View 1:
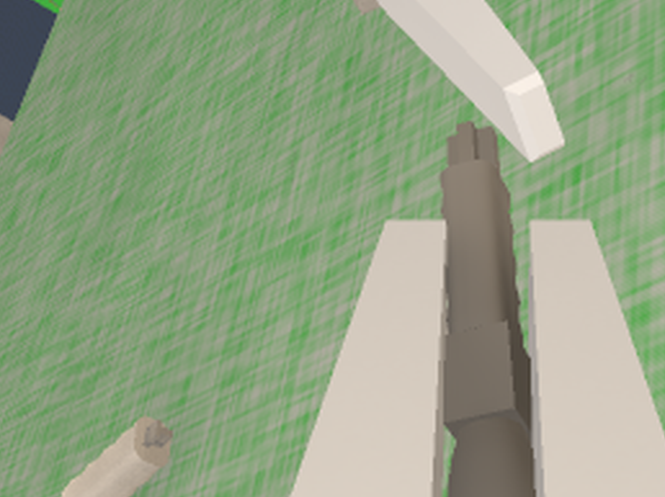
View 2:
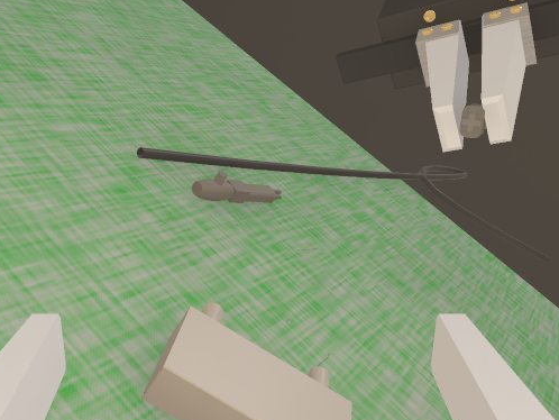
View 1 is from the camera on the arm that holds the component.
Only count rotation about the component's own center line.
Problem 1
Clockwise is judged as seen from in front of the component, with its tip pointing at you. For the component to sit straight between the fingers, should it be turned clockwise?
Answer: no
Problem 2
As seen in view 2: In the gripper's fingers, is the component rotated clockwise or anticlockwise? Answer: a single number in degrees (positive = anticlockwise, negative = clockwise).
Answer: -18
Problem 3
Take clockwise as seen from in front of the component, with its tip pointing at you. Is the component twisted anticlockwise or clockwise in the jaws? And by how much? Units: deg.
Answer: clockwise, 18°
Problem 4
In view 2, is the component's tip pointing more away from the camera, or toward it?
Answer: toward
